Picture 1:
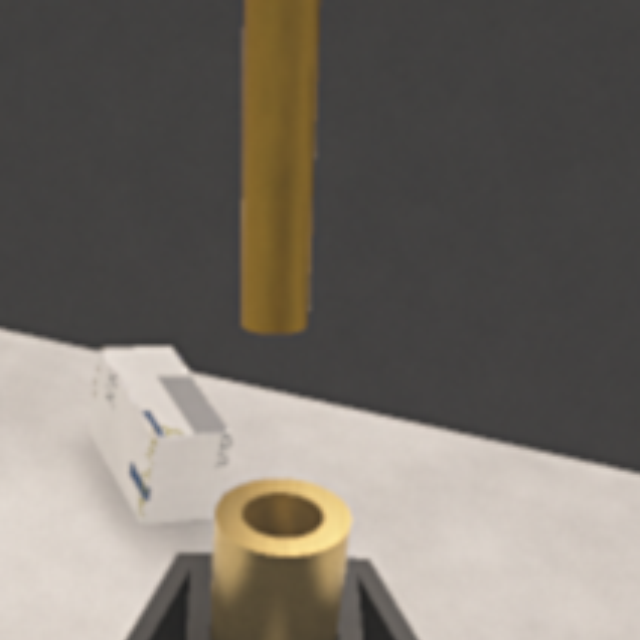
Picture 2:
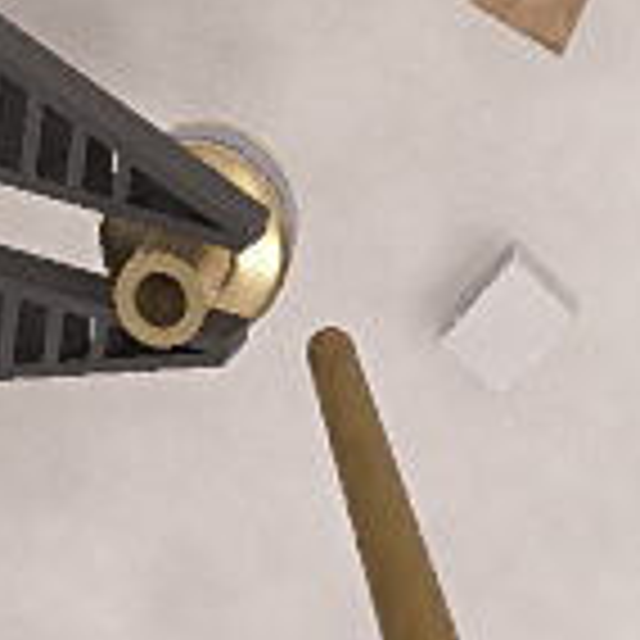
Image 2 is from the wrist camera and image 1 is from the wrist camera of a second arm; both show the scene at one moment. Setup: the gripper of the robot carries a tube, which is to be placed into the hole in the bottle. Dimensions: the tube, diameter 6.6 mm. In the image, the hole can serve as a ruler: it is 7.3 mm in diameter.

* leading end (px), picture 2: (330, 352)
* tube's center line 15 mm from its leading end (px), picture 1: (278, 160)
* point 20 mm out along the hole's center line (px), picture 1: (299, 296)
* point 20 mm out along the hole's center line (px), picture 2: (137, 338)
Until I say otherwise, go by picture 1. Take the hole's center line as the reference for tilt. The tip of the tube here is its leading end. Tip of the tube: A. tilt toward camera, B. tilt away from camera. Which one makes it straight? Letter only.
B
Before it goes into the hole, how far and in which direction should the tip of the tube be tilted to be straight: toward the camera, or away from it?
8.0° away from the camera
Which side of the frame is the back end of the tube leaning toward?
Left
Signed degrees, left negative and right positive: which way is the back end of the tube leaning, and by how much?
-2.4°
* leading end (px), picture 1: (274, 323)
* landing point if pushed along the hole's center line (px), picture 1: (270, 384)
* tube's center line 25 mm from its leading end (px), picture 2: (347, 406)
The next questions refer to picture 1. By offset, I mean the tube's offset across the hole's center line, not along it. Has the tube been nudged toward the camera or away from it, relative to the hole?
Away from it
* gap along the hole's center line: 6.6 mm
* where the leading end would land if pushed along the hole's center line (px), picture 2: (333, 339)
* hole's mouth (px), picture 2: (160, 300)
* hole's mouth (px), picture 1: (282, 515)
